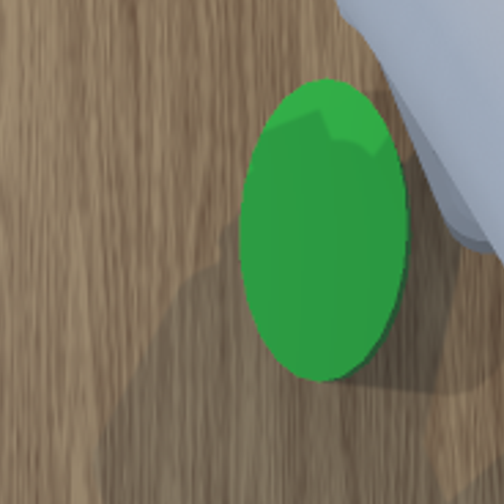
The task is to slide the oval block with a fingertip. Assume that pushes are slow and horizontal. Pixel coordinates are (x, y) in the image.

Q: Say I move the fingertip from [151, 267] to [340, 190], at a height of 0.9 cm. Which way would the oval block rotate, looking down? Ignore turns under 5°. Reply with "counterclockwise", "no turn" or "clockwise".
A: clockwise
